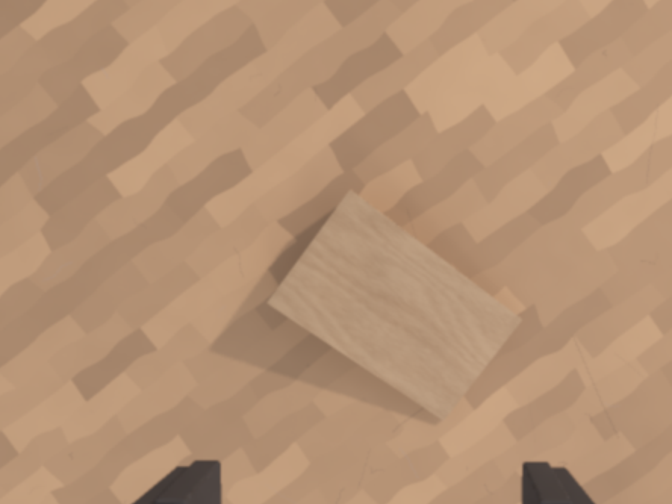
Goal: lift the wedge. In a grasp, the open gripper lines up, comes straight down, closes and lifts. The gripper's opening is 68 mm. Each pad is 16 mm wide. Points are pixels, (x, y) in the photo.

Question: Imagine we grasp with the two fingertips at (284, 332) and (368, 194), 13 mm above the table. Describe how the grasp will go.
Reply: It's held firmly, and lifts cleanly.
